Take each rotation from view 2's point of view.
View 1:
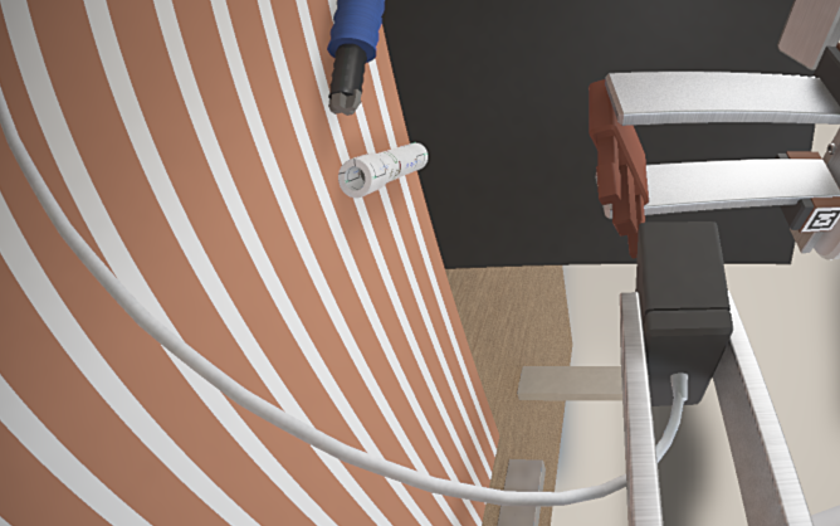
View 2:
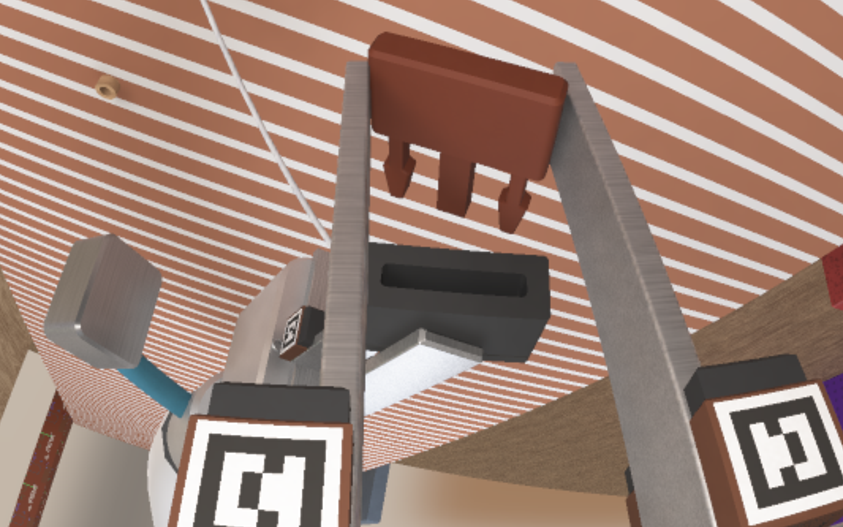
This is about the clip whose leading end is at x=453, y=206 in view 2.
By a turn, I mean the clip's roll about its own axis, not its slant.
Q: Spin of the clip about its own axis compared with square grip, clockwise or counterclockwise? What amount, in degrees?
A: clockwise, 24°
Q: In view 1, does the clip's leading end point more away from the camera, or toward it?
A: toward
